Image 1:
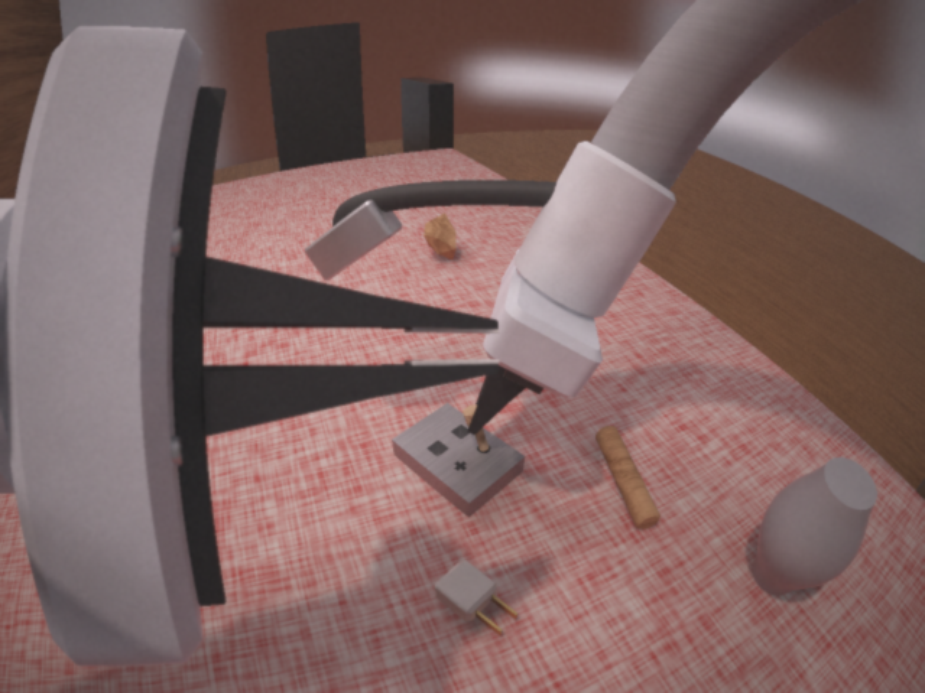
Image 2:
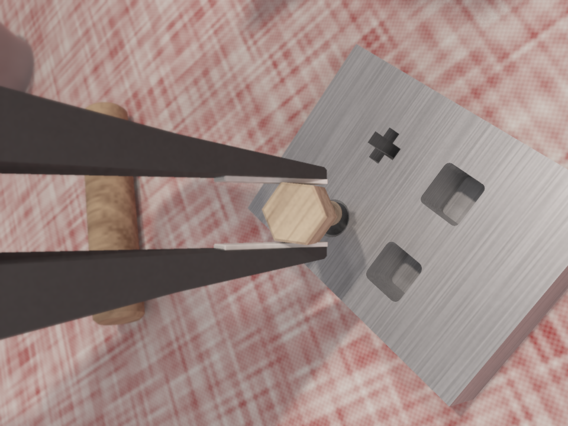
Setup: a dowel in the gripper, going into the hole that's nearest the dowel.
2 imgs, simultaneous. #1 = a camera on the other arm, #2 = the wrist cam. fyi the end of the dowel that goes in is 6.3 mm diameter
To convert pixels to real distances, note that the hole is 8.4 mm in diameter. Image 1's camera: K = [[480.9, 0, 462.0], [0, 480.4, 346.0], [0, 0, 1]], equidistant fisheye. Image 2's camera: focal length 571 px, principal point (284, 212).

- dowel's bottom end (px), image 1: (484, 448)
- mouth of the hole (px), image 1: (483, 448)
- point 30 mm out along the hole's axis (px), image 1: (485, 415)
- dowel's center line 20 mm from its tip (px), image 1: (476, 423)
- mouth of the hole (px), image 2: (332, 218)
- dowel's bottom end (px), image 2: (329, 213)
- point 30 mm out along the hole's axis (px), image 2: (259, 194)
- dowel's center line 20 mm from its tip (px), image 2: (307, 213)
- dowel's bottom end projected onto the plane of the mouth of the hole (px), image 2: (332, 214)
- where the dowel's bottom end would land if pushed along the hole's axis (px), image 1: (484, 449)
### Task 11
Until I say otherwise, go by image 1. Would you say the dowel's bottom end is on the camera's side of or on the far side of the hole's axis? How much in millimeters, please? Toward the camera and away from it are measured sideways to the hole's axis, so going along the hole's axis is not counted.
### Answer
1.1 mm to the camera's side
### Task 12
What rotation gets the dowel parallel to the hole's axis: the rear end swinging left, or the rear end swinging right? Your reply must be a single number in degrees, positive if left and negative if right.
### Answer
-17
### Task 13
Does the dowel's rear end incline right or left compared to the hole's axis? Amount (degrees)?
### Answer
17 degrees left
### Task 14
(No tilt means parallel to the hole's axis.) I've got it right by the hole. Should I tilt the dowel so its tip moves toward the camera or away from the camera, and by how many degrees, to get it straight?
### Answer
Tip away from the camera, 11°
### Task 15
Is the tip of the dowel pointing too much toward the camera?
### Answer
Yes
